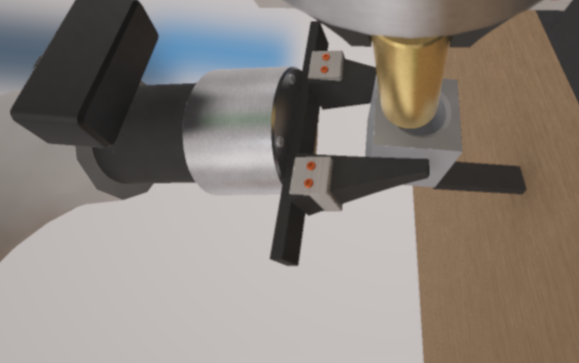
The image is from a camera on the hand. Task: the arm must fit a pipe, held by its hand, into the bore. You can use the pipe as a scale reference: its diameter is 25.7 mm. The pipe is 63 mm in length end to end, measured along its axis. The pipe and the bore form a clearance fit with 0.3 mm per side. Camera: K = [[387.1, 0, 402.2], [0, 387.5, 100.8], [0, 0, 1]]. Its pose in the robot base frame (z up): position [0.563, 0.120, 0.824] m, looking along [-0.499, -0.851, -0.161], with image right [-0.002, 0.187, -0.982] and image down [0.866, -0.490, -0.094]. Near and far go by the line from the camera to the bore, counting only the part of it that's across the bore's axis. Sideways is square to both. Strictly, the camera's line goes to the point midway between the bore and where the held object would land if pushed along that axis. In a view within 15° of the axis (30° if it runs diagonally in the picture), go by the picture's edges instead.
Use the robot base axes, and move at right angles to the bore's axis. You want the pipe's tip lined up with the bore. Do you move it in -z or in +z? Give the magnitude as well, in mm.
7 mm -z

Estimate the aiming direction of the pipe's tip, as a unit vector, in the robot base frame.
[-0.07, -0.98, -0.20]

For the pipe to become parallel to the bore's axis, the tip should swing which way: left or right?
left

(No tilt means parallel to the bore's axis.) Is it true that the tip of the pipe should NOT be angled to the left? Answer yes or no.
no

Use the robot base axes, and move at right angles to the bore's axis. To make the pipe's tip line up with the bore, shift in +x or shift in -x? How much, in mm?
2 mm -x

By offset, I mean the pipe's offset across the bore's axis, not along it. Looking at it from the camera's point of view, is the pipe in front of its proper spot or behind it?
front

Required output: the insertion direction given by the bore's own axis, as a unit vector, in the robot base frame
[0.00, -1.00, -0.02]

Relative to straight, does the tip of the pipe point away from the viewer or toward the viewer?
away

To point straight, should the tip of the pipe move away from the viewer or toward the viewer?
toward

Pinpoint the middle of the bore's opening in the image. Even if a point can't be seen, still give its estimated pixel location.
(420, 108)

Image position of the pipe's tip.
(409, 101)

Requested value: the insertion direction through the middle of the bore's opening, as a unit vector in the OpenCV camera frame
[-0.17, 0.49, 0.85]

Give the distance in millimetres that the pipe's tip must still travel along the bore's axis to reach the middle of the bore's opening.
9 mm

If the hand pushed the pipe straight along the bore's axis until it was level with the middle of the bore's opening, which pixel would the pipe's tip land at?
(406, 111)
